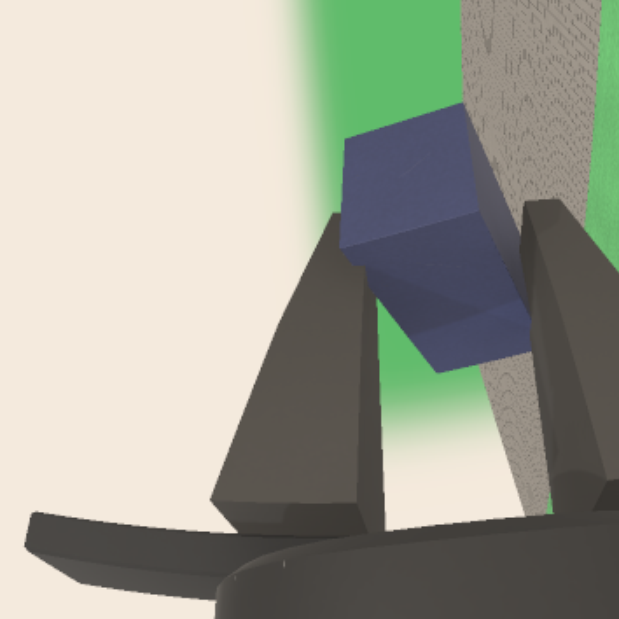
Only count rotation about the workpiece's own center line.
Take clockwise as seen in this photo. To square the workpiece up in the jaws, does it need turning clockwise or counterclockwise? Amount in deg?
18.3° clockwise
